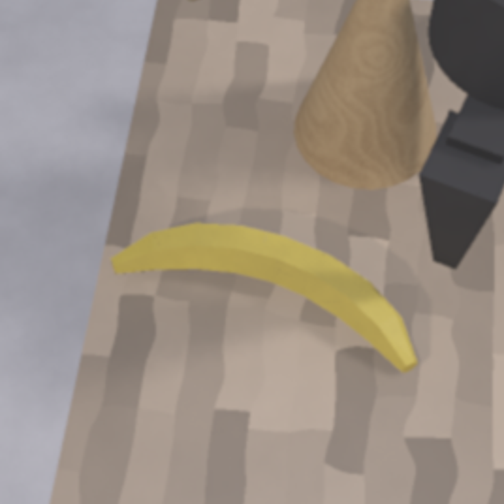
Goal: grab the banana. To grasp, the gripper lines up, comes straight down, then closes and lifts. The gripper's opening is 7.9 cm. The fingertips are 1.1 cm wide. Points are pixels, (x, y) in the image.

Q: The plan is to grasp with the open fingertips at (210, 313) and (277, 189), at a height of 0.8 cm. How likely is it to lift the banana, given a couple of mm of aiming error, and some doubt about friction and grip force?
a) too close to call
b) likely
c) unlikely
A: b
